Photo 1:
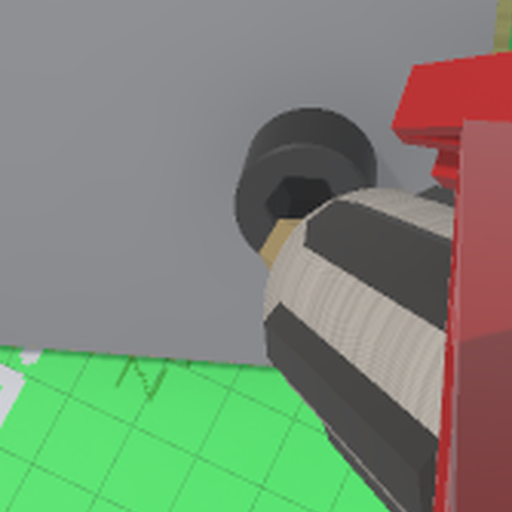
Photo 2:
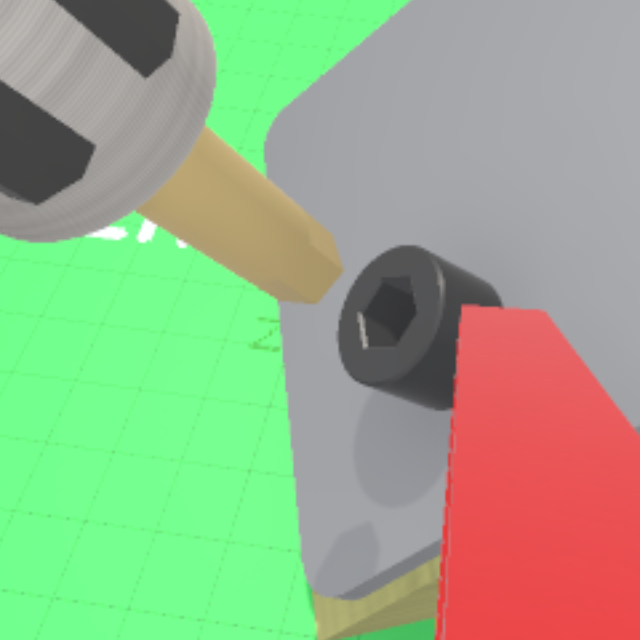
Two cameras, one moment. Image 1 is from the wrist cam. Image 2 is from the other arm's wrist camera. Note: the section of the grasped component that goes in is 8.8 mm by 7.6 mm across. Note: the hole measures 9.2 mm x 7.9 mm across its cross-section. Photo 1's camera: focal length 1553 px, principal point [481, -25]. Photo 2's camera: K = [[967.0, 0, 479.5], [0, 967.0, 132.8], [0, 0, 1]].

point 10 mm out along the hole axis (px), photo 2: [323, 284]
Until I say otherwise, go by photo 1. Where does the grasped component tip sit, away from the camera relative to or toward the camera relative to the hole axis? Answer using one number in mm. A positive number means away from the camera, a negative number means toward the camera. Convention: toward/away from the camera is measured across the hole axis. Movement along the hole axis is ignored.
-2
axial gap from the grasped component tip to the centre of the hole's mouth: 14 mm
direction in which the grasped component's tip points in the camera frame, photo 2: [0.24, 0.41, 0.88]
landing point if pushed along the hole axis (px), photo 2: [396, 308]
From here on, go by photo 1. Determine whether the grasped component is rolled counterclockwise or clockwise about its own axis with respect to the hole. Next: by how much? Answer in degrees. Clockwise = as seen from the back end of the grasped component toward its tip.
counterclockwise, 1°
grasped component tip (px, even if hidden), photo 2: [307, 268]
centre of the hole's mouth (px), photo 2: [386, 312]
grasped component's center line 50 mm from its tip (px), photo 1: [407, 323]
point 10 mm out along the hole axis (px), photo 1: [295, 247]
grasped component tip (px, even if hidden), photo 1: [296, 252]
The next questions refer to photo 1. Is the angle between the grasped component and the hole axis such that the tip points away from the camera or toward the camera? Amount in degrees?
away, 23°
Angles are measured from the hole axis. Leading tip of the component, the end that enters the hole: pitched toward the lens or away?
Away
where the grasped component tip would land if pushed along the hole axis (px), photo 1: [307, 198]
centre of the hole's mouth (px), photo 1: [303, 209]
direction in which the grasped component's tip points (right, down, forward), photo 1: [-0.30, 0.05, 0.95]
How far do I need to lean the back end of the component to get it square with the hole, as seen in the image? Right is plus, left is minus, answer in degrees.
-12°
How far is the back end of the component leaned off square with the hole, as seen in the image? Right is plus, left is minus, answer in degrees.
12°
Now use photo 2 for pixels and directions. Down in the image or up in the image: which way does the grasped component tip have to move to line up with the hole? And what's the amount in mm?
down, 1 mm
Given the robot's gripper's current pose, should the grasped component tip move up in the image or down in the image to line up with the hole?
down
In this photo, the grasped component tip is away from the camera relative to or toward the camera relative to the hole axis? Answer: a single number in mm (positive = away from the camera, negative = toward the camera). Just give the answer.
-1
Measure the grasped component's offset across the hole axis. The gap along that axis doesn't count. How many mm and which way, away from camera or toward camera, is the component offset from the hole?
1 mm toward the camera.
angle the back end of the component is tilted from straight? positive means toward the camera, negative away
+25°
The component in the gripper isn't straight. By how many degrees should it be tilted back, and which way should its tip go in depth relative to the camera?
25°, tip toward the camera
